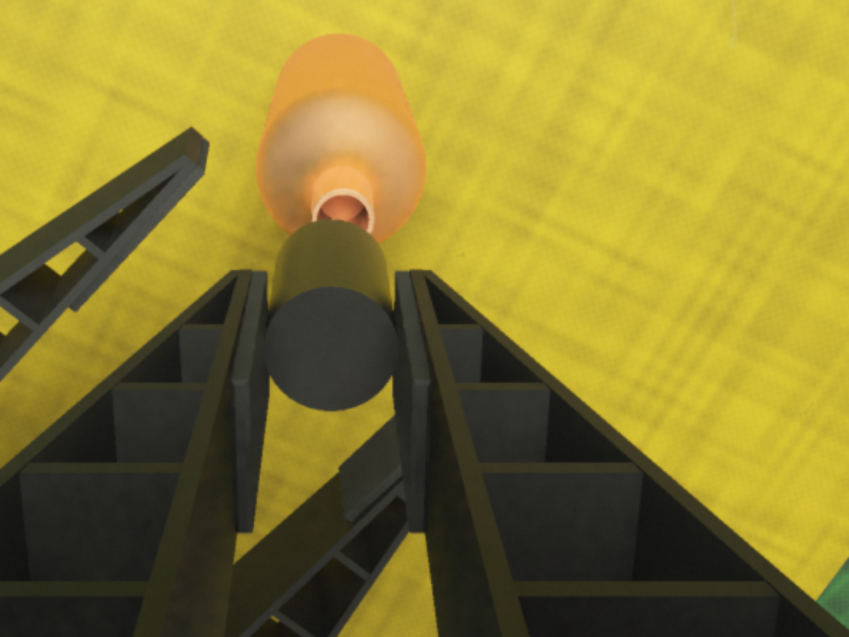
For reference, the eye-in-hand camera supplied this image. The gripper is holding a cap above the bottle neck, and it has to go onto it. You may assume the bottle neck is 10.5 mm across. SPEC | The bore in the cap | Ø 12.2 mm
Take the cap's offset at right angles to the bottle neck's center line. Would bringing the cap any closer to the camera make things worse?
No
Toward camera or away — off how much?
0.6 mm away from the camera.
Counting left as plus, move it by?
-2.0 mm
